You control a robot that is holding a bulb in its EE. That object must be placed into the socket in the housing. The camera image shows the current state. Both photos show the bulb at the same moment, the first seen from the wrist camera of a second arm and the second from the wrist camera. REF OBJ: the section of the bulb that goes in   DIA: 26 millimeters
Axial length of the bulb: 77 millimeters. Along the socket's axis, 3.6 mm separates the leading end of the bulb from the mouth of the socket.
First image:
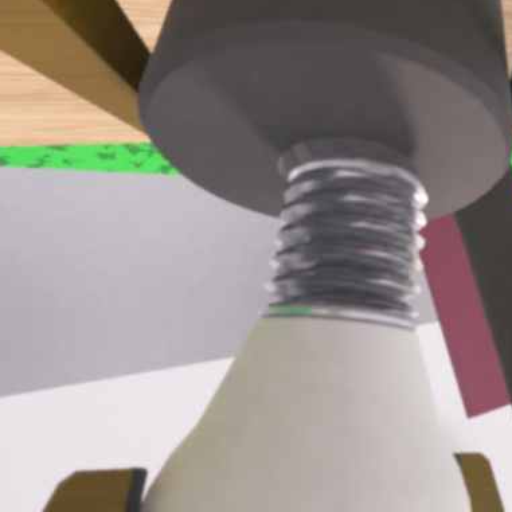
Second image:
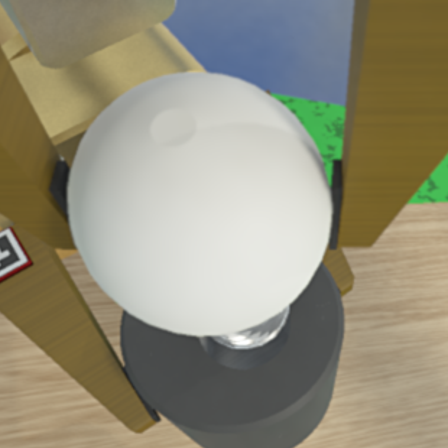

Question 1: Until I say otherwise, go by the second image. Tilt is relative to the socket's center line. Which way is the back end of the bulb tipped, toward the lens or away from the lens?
Toward the lens
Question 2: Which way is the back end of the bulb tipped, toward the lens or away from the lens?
Toward the lens
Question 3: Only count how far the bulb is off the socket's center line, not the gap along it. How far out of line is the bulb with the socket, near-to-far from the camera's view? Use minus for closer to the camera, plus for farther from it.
+4 mm
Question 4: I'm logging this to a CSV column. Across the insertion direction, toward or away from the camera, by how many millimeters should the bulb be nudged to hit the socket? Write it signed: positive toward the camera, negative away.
4
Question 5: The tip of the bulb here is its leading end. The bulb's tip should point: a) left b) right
a
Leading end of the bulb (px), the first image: (359, 184)
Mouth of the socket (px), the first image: (349, 175)
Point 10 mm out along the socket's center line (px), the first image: (345, 222)
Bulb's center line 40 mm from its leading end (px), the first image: (326, 425)
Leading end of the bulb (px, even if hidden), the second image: (244, 307)
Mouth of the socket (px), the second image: (244, 324)
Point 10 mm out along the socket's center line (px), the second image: (240, 310)
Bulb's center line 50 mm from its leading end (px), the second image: (211, 222)
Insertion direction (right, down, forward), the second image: [0.01, 0.42, 0.91]
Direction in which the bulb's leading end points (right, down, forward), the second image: [0.02, 0.33, 0.94]
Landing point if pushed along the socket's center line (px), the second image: (245, 312)
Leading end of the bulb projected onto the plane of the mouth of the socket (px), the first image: (360, 167)
